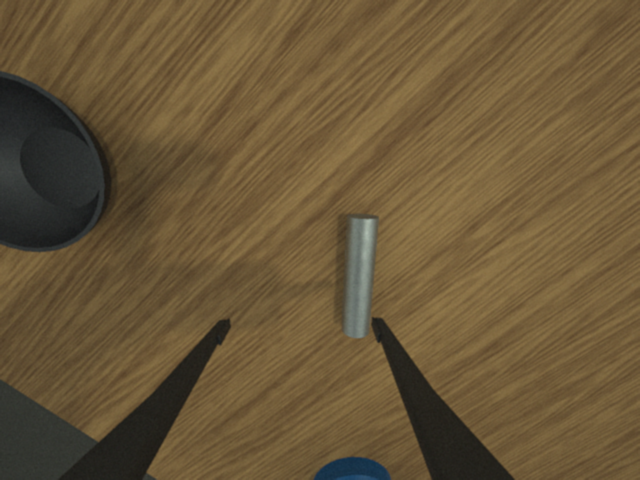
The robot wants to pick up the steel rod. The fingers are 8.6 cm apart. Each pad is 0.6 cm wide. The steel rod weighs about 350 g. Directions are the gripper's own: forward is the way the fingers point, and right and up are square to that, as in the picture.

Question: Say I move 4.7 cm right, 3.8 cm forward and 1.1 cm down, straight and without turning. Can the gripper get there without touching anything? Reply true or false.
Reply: true

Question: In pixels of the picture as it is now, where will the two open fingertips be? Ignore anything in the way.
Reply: [309, 305] and [420, 304]

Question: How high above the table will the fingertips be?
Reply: 2.7 cm

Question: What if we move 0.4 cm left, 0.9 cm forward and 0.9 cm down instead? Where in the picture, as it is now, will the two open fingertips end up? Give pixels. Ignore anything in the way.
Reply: [231, 326] and [362, 324]

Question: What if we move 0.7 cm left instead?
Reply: [218, 323] and [359, 321]

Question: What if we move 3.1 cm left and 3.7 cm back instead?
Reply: [138, 369] and [322, 366]

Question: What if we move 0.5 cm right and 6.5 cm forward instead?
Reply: [261, 278] and [361, 277]
